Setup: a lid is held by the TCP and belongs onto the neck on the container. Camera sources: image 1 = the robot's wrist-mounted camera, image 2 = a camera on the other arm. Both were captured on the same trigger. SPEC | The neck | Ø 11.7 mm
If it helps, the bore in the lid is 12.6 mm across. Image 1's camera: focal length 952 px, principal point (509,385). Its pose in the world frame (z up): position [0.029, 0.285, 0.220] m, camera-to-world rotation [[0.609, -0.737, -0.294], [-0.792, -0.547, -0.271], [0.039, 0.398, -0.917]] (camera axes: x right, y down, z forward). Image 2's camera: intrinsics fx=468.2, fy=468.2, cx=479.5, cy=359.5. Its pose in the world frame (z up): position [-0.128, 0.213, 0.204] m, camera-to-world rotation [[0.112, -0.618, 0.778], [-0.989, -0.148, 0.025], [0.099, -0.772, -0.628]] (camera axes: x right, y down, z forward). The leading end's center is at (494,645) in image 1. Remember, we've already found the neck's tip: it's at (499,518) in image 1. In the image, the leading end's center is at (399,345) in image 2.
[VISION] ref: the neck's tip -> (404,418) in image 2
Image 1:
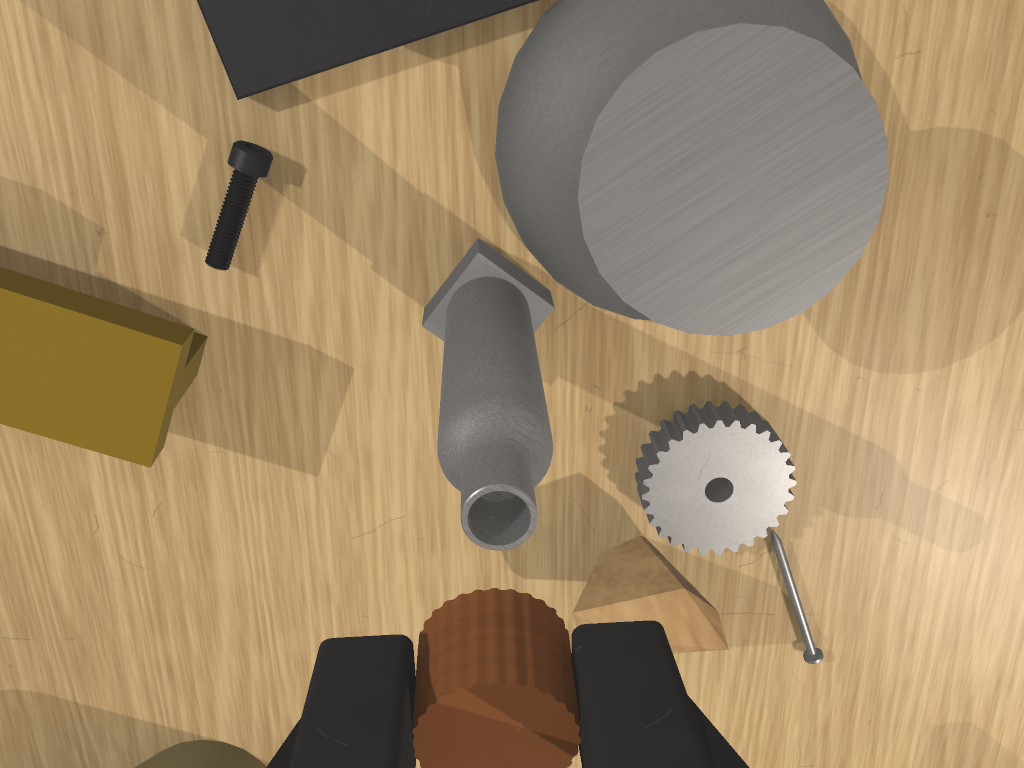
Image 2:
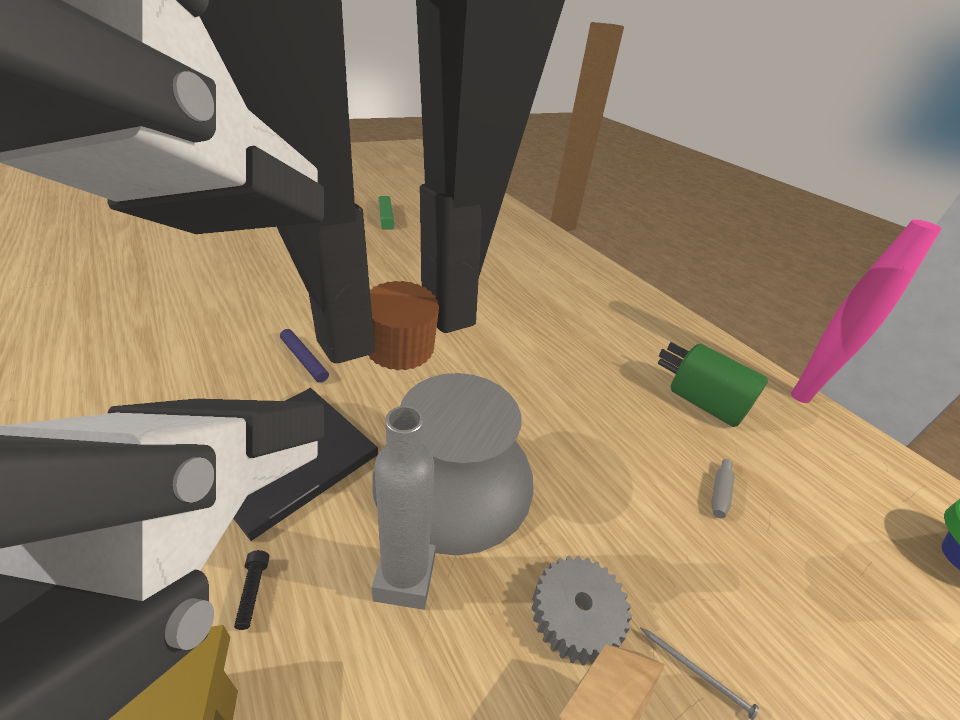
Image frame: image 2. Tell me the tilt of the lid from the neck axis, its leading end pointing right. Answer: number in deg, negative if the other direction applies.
-2.3

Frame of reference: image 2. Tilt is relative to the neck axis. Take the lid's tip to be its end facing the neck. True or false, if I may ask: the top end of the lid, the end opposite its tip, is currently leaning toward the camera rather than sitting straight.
True

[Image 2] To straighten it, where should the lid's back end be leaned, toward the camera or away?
It should be leaned away from the camera.

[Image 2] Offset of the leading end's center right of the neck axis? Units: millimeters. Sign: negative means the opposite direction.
-1.3

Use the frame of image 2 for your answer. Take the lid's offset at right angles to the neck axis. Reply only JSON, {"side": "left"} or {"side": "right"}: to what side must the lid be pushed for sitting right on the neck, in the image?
{"side": "right"}

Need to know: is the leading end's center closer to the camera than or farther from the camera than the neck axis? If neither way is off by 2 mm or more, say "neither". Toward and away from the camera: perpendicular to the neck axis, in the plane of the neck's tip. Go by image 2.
neither
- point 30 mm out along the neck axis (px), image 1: (506,648)
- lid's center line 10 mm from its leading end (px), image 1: (495,710)
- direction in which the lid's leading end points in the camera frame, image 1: [-0.03, -0.50, 0.86]
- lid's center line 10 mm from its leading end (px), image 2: (400,316)
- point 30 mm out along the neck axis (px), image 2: (404,341)
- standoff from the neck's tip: 29.2 mm
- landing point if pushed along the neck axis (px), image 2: (400,420)
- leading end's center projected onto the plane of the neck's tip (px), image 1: (489,519)

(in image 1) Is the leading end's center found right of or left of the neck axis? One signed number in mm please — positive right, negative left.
-1.5

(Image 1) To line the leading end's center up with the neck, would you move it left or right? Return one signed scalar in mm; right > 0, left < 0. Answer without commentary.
1.5

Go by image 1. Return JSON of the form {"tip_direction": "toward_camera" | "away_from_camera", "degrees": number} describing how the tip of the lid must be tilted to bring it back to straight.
{"tip_direction": "away_from_camera", "degrees": 6.7}

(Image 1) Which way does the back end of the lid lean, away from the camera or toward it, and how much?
Away from the camera, 6.7 degrees.
